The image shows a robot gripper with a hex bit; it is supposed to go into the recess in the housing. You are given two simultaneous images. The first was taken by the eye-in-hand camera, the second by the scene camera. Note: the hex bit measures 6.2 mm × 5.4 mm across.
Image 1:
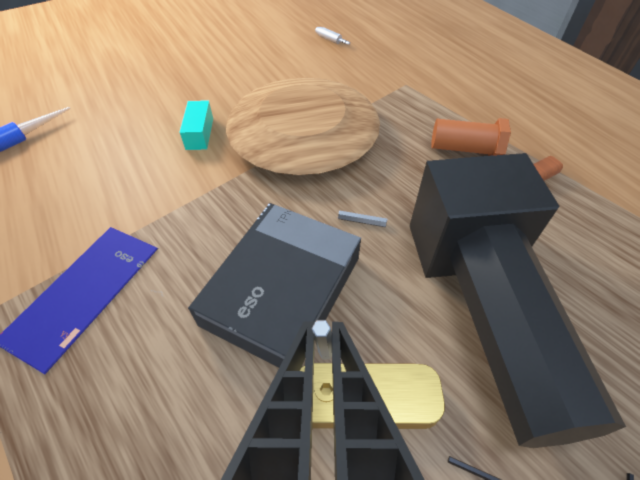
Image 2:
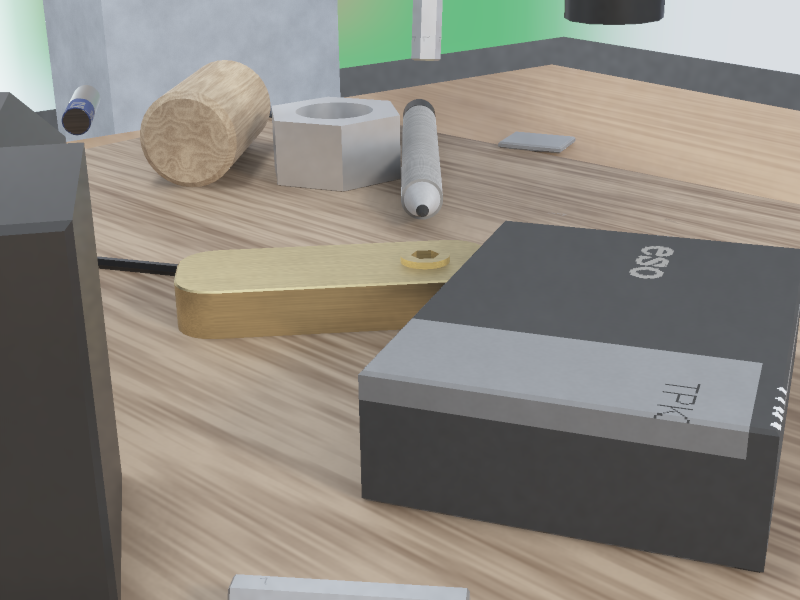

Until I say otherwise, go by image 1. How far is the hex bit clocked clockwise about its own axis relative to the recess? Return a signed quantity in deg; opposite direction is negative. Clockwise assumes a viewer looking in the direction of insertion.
0
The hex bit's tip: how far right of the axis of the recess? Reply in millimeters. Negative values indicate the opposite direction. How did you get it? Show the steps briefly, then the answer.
Lower end at [326, 352], recess at [326, 389]
Gap along the axis ≈ 43.2 mm
Pushed straight in, it lands at [325, 387]
Its miss has a component of 0.7 px left
Scale that way ≈ 2.11 px/mm
Offset = 0.7 / 2.11 = 0.3 mm
Final answer: -0.3
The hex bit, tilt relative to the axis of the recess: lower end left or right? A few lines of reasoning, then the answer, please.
Lower end at [326, 352]
30 mm back along its center line: [321, 330]
If it were straight, that would be at [326, 317]
The difference has a component of 5.0 px left
At about 3.02 px/mm, that's 5.0 / 3.02 = 1.7 mm
Its rear end leans asin(1.7 / 30) = 3° that way, so its lower end points right
Final answer: Right
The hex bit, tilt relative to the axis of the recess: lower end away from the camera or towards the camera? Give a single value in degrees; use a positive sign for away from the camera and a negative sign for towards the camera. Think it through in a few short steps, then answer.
If it were straight, the hex bit would be seen about 22° from end-on
It's seen about 14° from end-on
Its rear end leans 22 - 14 = 8° towards the camera, so its lower end points away from the camera
Final answer: 8
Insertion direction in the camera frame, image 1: [0.01, 0.61, 0.79]
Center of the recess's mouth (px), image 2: [425, 254]
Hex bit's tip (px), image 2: [425, 60]
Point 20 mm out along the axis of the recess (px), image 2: [424, 167]
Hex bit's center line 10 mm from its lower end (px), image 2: [427, 11]
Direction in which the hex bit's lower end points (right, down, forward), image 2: [-0.03, 0.98, 0.22]
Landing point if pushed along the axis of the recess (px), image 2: [426, 255]
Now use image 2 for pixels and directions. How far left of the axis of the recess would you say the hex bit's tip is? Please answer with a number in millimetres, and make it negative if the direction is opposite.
-0.4
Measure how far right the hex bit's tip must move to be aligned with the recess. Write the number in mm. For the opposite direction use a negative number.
-0.4
